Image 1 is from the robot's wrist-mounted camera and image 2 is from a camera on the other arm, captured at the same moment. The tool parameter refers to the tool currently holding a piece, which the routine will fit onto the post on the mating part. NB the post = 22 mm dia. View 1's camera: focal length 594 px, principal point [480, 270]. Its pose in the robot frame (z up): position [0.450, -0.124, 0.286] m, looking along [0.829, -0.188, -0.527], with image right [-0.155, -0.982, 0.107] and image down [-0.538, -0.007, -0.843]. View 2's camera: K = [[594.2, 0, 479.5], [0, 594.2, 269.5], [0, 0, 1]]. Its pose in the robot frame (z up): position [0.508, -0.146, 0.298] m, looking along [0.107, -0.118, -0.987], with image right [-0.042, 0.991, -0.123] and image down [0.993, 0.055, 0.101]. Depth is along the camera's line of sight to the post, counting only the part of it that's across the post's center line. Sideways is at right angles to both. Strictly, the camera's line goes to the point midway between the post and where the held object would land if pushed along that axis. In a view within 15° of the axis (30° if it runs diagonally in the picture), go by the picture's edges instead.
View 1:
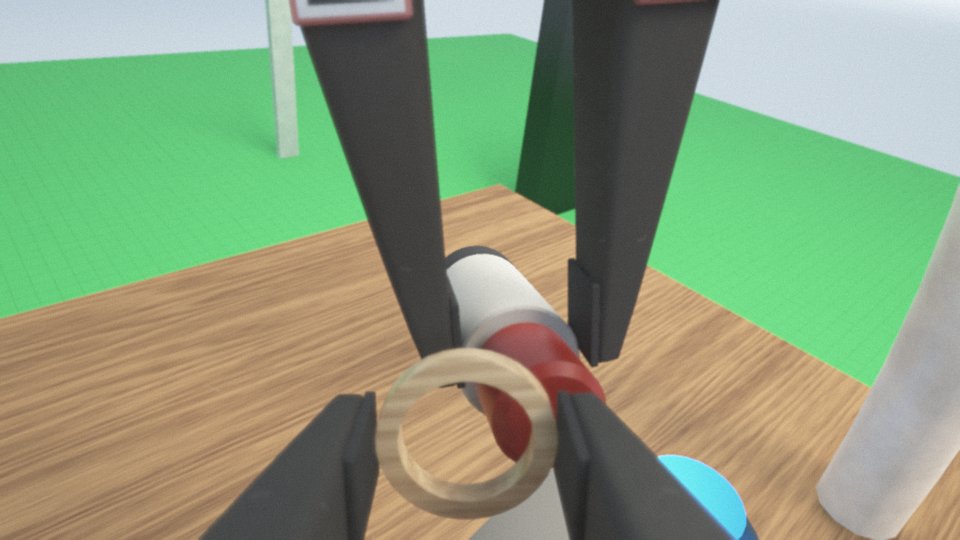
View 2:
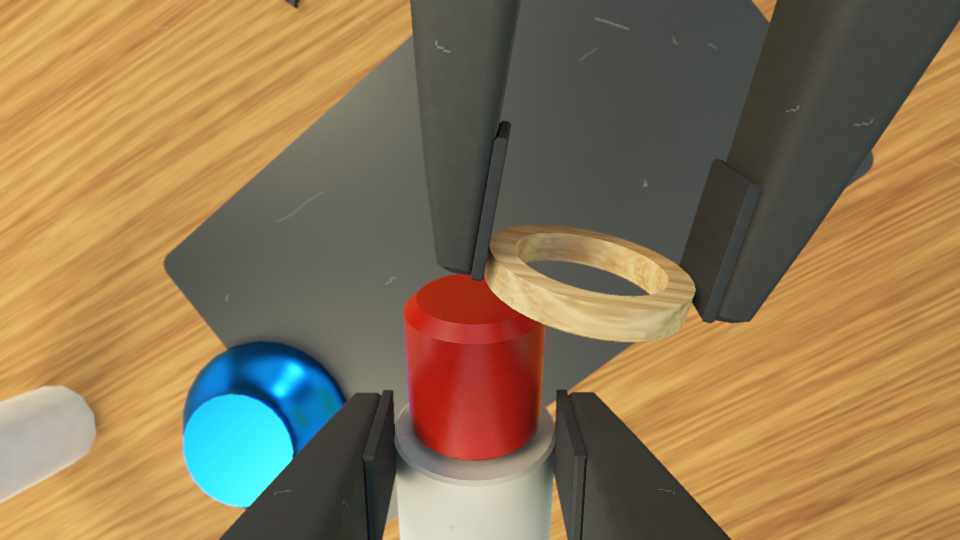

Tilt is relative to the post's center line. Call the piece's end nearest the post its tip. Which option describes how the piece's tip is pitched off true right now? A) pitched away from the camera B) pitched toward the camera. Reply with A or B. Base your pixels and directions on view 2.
B
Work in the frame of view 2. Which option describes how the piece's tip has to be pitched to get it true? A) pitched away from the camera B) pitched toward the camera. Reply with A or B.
A
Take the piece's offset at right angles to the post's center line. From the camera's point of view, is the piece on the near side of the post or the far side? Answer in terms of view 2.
The near side.
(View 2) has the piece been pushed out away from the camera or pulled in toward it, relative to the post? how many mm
pulled in toward the camera, 1.6 mm
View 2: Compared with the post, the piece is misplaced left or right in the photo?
Right
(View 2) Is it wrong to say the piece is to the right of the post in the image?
No
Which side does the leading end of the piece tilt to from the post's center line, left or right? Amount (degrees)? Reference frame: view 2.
left, 9 deg
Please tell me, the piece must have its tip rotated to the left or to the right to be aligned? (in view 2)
To the right.
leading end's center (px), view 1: [466, 427]
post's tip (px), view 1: [553, 421]
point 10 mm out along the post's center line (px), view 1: [571, 452]
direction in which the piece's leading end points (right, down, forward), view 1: [-0.02, -0.29, 0.96]
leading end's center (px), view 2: [583, 290]
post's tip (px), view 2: [474, 296]
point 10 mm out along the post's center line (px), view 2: [474, 235]
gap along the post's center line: 0.0025 m
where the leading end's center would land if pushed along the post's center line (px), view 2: [581, 305]
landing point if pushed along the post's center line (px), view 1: [464, 420]
